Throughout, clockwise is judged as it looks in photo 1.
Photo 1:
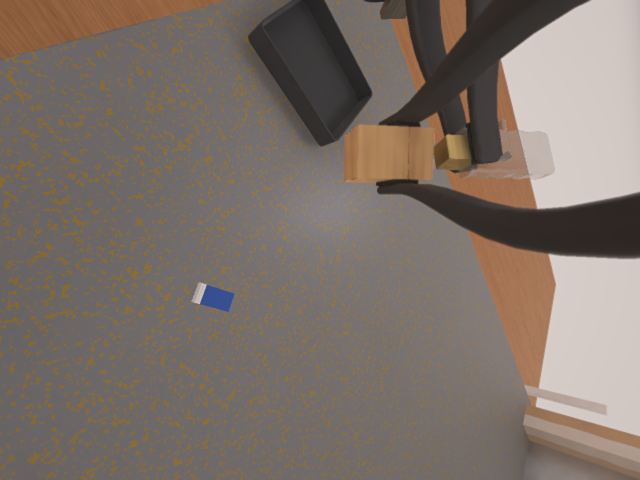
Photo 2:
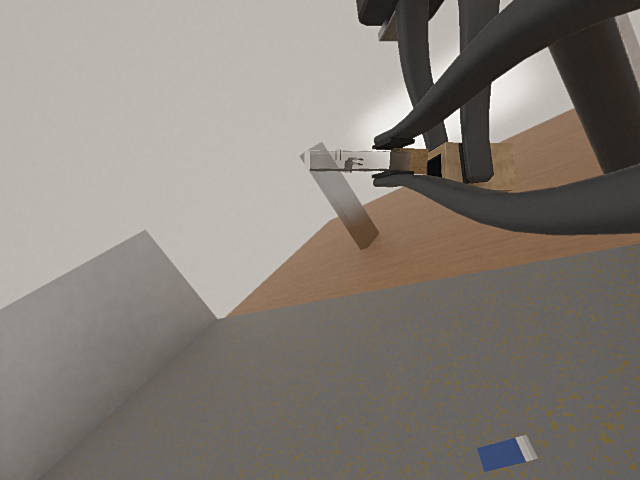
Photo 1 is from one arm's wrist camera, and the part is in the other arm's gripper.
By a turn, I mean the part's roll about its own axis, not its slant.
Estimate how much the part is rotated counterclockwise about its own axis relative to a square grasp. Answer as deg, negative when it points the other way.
10
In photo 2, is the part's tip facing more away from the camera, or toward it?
away
